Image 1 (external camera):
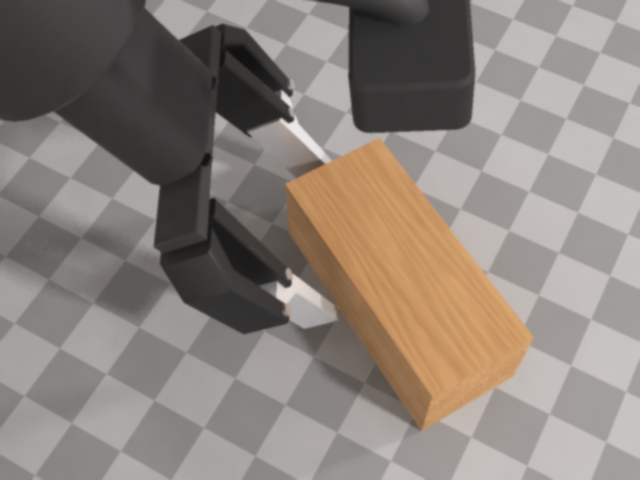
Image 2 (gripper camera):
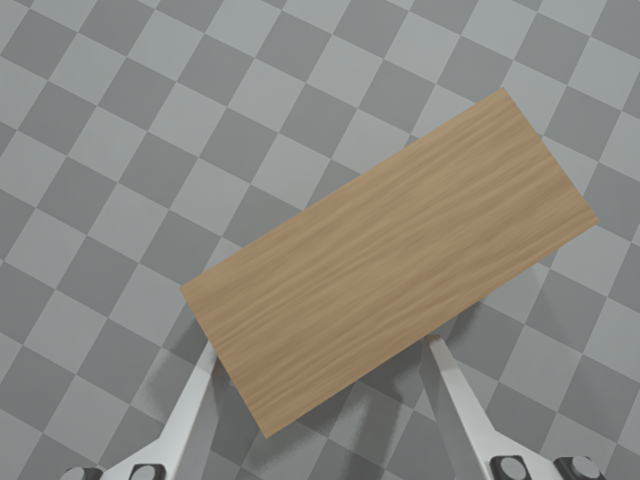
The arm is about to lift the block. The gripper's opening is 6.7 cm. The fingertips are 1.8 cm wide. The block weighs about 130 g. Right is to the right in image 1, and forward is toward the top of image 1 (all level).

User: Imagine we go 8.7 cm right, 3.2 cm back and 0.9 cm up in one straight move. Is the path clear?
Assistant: No.
